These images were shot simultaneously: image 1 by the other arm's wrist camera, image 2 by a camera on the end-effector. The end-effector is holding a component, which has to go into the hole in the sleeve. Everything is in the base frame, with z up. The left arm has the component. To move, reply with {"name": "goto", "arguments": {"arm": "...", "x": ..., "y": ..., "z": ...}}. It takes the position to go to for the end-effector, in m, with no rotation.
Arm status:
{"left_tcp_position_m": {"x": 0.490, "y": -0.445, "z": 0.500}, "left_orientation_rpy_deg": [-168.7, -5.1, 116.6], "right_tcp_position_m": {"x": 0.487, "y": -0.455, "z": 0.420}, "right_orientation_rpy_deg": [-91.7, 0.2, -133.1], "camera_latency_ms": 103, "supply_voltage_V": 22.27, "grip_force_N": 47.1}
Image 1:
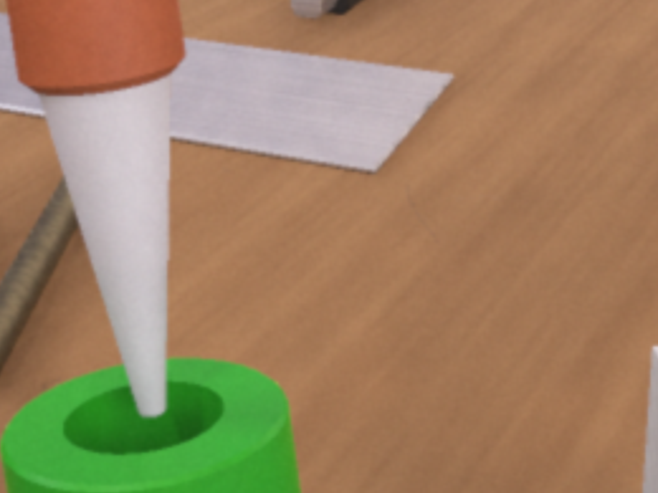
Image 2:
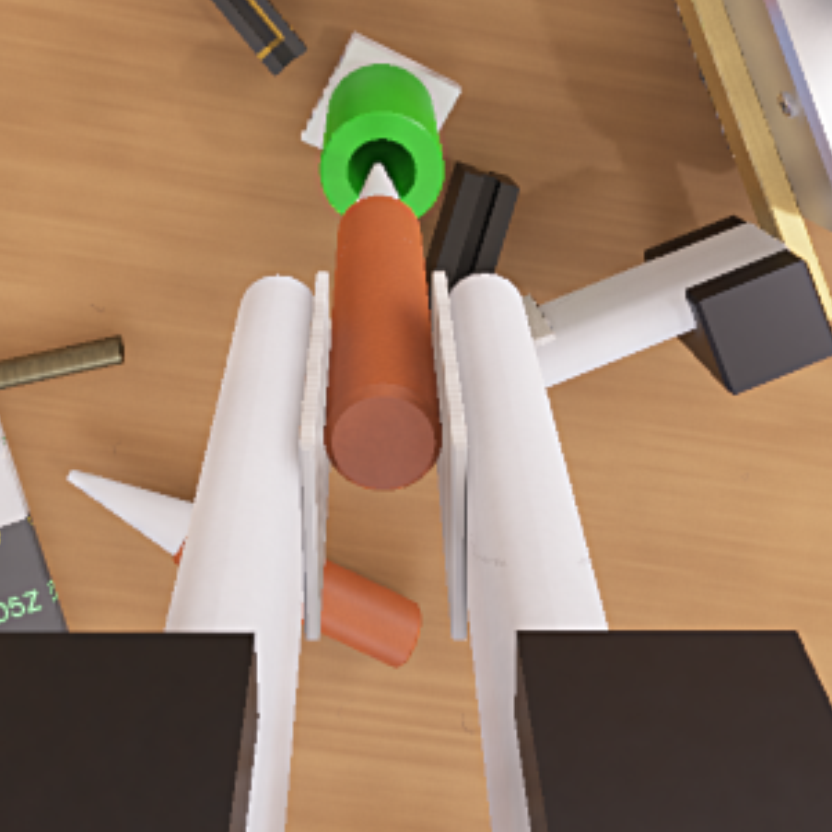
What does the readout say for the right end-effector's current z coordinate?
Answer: 0.420
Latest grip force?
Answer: 47.1 N
